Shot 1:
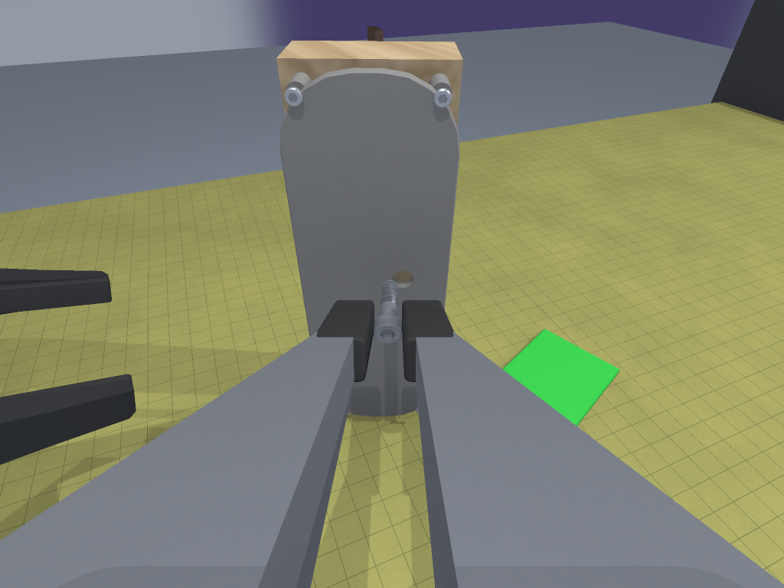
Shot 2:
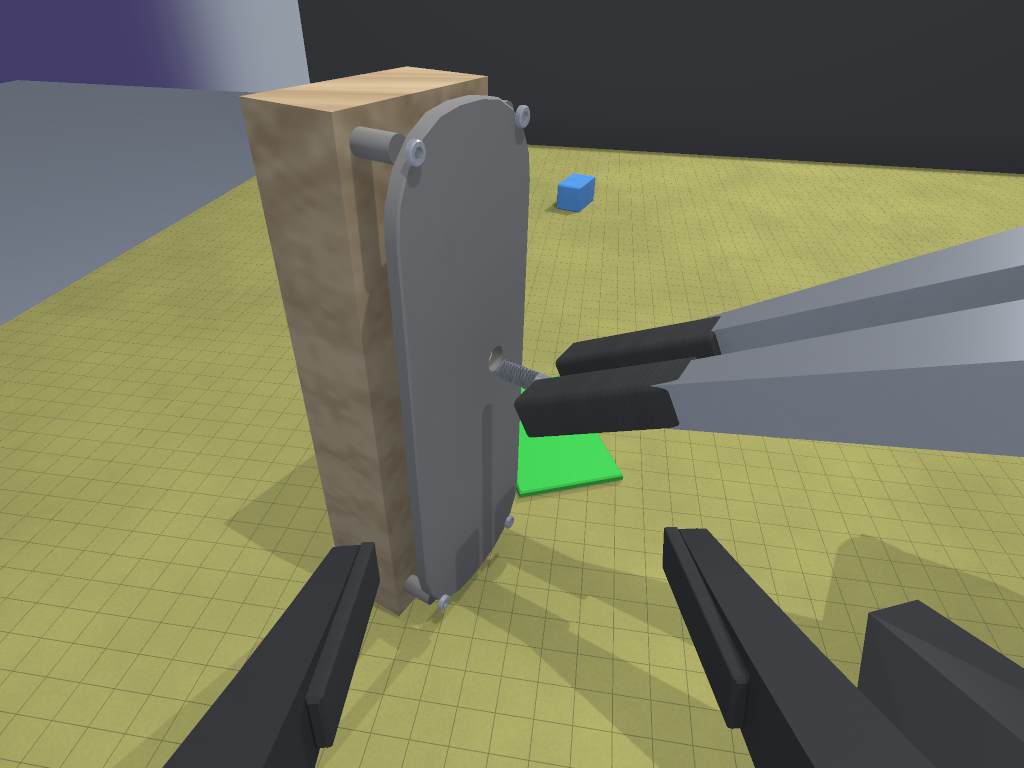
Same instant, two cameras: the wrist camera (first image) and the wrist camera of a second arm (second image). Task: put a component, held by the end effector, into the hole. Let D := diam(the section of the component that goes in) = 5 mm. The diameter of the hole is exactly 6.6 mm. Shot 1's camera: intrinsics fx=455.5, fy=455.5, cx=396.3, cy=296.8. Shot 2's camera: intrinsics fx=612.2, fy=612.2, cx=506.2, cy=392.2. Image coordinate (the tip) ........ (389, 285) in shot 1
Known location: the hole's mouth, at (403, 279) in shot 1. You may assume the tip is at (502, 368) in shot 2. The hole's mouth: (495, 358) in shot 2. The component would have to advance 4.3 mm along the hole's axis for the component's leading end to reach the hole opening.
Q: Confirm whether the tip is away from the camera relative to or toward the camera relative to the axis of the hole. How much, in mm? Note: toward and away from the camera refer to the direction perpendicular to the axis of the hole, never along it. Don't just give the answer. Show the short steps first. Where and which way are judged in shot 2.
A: Shot 2: tip at (502, 368), hole at (495, 358)
Shot 1: tip at (389, 285), hole at (403, 279)
Let g be the gap along the axis, d the offset away from shot 2's camera, and s the offset downward in shot 2
s ≈ 1.8 mm
In shot 2 it looks 2.2 mm out along the axis: 0.9 g + 0.45 d = 2.2
In shot 1 it looks -4.0 mm across the axis (right is positive): 0.78 d - 0.62 s = -4.0
Solving: g = 4.3 mm, d = -3.7 mm
So: 3.7 mm toward
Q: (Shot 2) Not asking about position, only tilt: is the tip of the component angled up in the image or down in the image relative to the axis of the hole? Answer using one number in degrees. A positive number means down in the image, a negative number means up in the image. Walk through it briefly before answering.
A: Tip at (502, 368)
10 mm back along its center line: (538, 383)
If it were straight, that would be at (539, 381)
The difference has a component of 1.8 px down in the image
At about 4.35 px/mm, that's 1.8 / 4.35 = 0.4 mm
Its back end leans asin(0.4 / 10) = 2° that way, so its tip points up in the image
So: -2
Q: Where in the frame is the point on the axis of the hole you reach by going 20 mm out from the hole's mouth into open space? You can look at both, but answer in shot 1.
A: (403, 323)
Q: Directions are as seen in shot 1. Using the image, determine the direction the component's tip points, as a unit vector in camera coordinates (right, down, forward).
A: [0.02, -0.66, 0.75]
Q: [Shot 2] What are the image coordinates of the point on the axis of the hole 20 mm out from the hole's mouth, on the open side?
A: (568, 384)
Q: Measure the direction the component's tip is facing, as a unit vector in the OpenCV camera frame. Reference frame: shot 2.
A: [-0.84, -0.35, 0.40]
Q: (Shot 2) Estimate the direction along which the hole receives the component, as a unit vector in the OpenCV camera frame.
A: [-0.85, -0.32, 0.41]
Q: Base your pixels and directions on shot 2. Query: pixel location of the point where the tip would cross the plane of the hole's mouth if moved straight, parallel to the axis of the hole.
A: (486, 363)
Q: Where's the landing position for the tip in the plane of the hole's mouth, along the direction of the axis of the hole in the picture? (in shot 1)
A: (390, 277)
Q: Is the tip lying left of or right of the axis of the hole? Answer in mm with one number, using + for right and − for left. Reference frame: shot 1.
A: -4.0
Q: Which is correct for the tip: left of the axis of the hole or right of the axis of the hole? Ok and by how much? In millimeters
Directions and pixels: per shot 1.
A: 4.0 mm left
